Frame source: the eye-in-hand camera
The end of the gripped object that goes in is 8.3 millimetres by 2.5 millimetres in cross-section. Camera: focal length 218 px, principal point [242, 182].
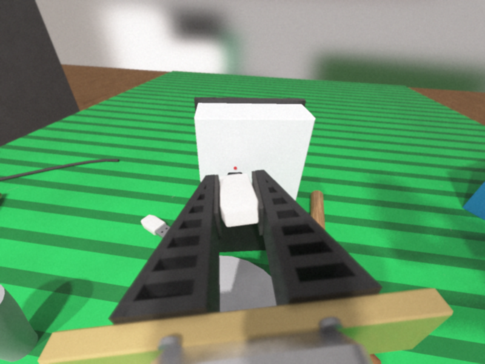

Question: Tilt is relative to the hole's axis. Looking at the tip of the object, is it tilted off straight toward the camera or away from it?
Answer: Away
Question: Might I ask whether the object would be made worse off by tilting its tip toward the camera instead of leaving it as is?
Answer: No
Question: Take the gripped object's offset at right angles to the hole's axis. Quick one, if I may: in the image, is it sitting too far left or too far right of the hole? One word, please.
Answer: left
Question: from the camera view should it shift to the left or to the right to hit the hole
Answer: to the right
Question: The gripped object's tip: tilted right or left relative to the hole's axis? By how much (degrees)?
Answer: 2° left
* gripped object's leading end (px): [233, 176]
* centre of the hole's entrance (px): [235, 174]
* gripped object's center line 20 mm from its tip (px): [236, 191]
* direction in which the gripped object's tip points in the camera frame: [-0.11, -0.37, 0.92]
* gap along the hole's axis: 2.6 mm
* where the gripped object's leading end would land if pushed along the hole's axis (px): [233, 173]
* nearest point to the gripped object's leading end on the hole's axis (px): [235, 177]
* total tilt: 14°
